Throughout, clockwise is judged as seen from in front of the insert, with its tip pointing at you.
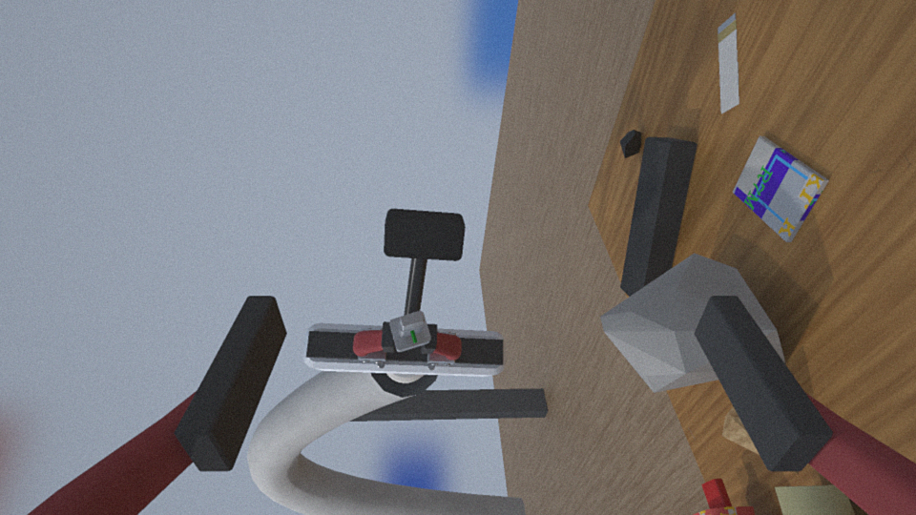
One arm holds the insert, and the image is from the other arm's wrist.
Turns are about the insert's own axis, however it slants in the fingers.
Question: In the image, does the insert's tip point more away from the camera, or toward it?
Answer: Toward

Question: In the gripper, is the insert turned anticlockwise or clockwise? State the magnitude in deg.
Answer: 19.4 degrees anticlockwise
